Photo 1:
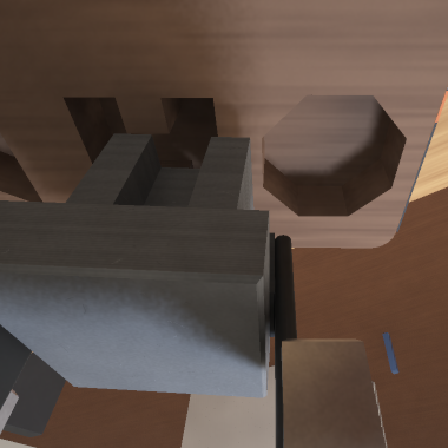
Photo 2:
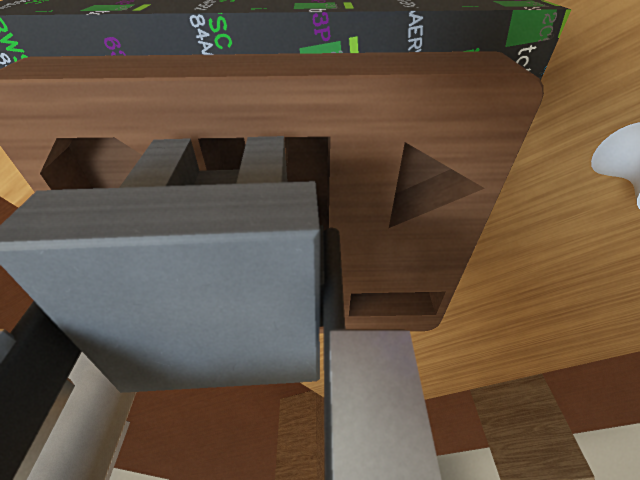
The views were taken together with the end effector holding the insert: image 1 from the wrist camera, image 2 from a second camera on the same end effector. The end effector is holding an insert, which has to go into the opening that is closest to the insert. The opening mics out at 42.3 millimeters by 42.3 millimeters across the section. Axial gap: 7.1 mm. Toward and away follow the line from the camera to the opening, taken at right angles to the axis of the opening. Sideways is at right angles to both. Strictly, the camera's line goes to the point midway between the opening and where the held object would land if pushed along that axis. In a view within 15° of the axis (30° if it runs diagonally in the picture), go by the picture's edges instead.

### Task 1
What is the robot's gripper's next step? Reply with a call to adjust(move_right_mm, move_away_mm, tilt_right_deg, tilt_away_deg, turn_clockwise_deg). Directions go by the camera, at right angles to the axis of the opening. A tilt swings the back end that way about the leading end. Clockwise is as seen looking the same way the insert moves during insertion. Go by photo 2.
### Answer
adjust(13.4, 1.1, -1, 3, 0)
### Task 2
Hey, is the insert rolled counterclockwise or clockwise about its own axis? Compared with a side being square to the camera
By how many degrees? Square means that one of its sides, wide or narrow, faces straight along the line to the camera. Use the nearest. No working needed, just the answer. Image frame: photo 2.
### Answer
counterclockwise, 21.6 degrees
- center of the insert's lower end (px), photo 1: (193,190)
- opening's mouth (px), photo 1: (156,163)
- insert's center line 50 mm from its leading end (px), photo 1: (146,331)
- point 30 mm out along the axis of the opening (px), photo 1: (127,225)
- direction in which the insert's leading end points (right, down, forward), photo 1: [0.06, -0.74, 0.67]
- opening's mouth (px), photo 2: (271,191)
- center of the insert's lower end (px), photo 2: (230,191)
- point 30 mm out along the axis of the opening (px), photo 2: (262,251)
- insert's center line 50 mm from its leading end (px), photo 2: (199,316)
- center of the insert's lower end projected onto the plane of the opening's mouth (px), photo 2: (234,180)
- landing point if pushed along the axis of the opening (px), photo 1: (197,177)
